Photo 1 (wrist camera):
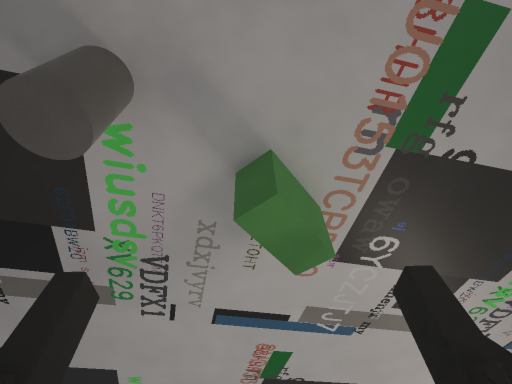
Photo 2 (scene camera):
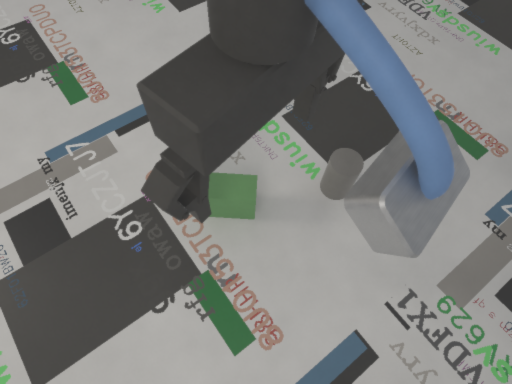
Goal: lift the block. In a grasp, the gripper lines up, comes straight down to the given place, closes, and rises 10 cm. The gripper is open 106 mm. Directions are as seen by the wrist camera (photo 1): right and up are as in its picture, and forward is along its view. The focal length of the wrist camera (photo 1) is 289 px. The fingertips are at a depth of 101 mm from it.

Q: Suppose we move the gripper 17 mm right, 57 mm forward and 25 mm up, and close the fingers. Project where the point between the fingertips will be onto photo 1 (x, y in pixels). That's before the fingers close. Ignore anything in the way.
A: [281, 203]

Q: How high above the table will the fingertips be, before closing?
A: 12 mm

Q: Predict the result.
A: It's held firmly, and lifts cleanly.
